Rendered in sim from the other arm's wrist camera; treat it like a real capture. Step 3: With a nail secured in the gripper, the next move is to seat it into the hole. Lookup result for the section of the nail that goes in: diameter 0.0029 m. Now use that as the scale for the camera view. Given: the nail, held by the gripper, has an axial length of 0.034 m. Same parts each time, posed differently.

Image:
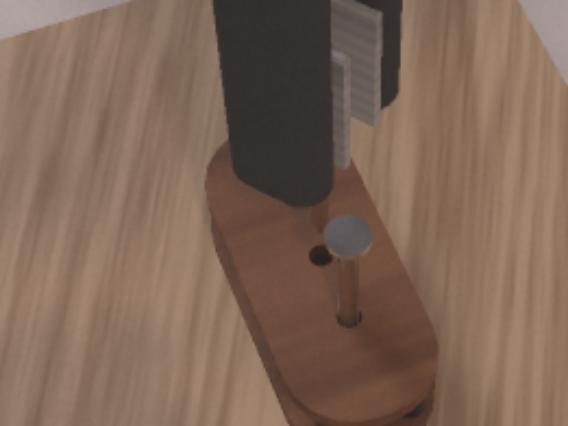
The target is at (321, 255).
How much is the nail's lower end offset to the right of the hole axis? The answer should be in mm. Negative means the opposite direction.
-0.1

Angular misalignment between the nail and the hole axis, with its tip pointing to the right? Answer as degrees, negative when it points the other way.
0

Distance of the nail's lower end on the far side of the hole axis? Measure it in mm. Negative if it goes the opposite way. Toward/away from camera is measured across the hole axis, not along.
-0.1

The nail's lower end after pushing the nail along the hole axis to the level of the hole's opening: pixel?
(320, 256)

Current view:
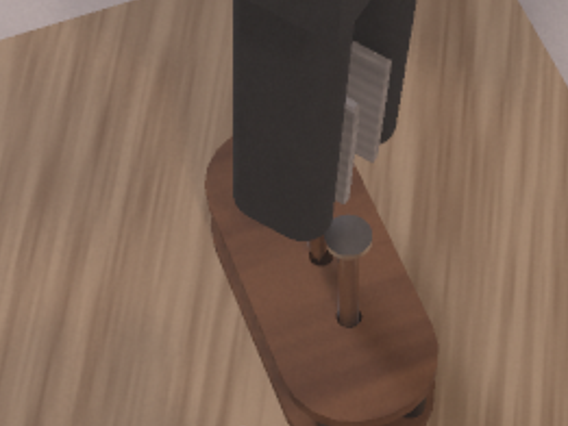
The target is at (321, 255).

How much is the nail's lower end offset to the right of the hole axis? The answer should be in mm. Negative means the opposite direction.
-0.3

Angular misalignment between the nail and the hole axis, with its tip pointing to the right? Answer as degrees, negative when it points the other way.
0

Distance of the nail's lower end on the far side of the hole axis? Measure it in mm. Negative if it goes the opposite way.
-1.0

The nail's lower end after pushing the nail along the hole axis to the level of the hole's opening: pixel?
(319, 261)

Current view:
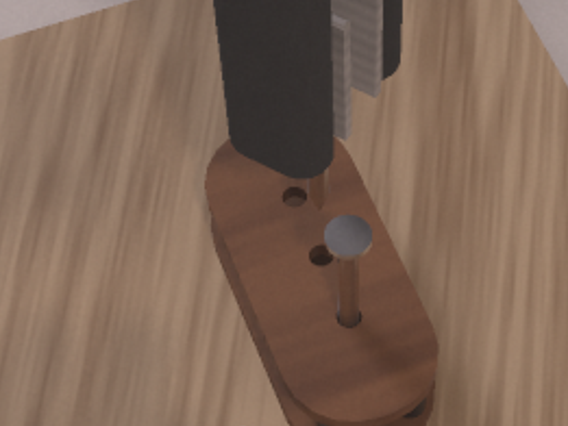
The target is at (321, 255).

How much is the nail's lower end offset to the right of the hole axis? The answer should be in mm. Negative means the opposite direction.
0.0

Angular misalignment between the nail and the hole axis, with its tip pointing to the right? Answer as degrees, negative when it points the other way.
0

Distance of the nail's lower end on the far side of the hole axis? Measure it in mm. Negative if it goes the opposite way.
0.0

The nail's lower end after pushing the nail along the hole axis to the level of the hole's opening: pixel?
(321, 255)

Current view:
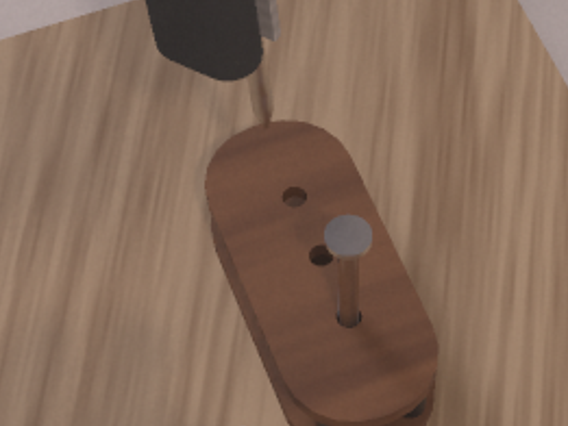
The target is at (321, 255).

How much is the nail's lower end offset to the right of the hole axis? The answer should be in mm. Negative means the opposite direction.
-6.6

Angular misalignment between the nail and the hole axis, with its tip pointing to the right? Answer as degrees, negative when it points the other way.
3

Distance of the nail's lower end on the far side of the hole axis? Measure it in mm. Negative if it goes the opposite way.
6.1

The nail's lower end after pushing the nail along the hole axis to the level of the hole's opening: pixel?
(274, 223)

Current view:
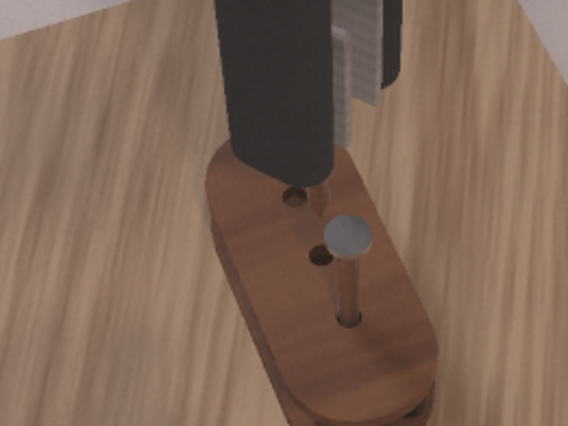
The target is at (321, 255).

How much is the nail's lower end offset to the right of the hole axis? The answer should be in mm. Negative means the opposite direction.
0.0

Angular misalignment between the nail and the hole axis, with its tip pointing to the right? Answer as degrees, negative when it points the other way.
0

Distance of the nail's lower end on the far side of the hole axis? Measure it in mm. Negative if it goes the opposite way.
0.2

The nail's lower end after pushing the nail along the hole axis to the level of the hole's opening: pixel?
(321, 254)

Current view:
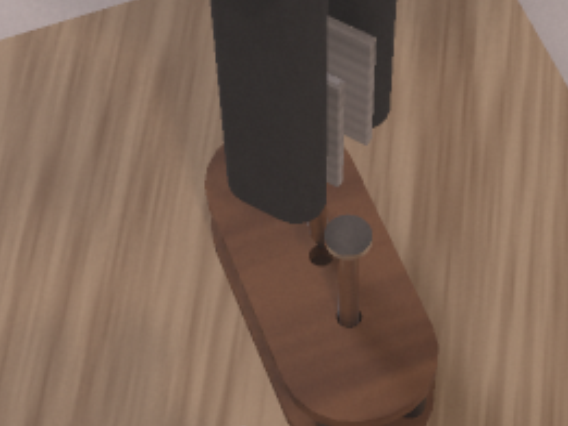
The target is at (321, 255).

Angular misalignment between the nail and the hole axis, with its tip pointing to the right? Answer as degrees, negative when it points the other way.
2

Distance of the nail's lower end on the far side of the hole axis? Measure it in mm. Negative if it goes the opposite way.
1.2

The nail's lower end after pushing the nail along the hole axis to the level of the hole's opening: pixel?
(321, 248)

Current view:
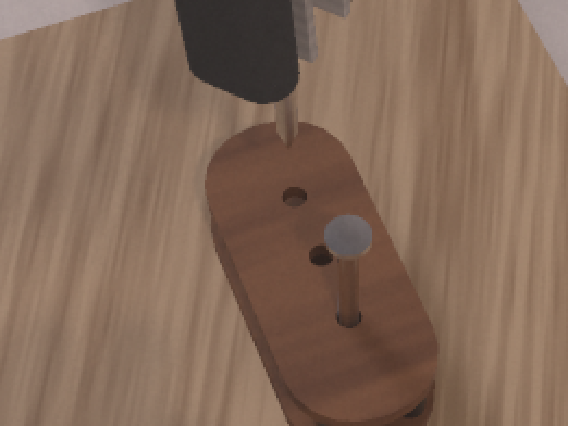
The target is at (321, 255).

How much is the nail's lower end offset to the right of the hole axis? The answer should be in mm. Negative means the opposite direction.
-3.7

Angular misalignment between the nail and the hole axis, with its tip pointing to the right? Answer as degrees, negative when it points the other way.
0

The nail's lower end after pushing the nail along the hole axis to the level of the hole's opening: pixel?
(295, 255)

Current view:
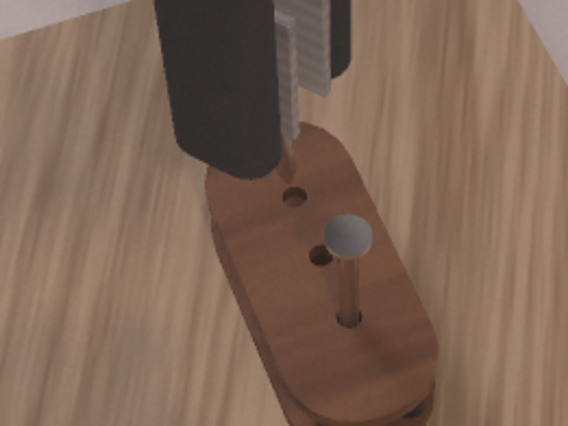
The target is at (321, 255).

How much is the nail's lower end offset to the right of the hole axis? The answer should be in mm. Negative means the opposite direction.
-4.0

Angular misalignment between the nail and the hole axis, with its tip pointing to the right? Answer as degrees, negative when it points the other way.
4

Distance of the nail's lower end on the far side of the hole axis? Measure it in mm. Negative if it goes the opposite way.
1.8

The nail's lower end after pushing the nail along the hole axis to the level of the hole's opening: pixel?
(293, 246)
